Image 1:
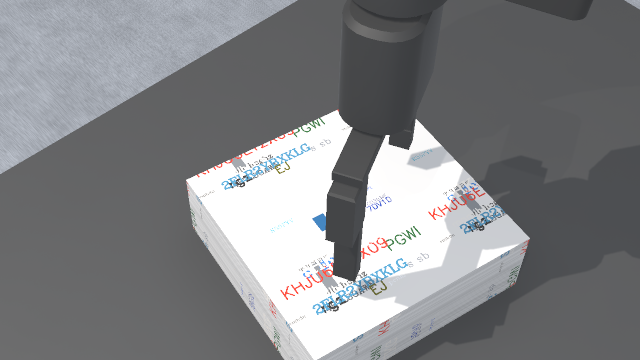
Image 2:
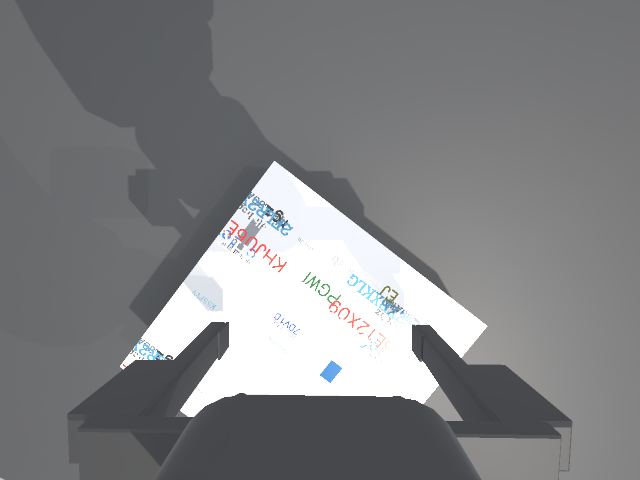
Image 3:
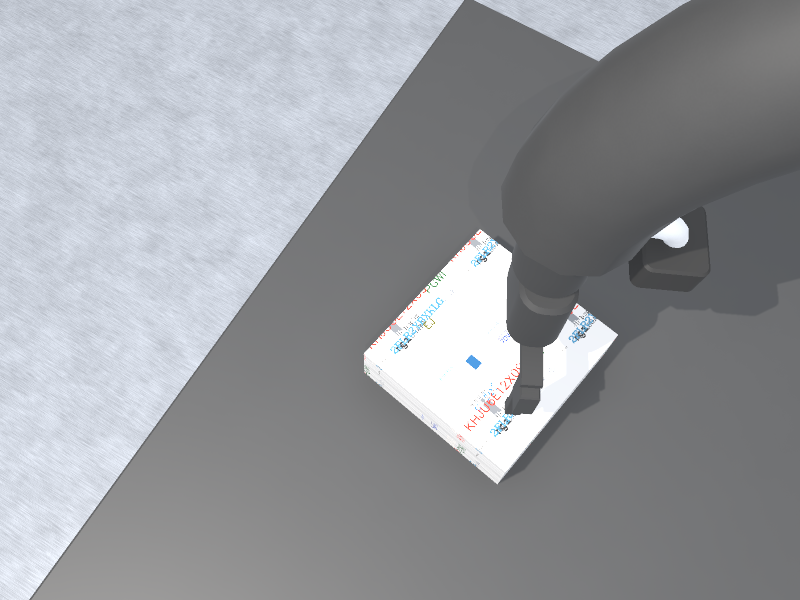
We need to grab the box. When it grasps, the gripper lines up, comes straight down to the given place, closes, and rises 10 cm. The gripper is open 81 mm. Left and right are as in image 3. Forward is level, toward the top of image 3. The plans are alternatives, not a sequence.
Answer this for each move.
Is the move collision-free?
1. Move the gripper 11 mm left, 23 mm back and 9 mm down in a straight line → Yes
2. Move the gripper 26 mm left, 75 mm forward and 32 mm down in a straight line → No
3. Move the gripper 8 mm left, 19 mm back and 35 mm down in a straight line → No
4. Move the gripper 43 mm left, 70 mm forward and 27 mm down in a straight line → No
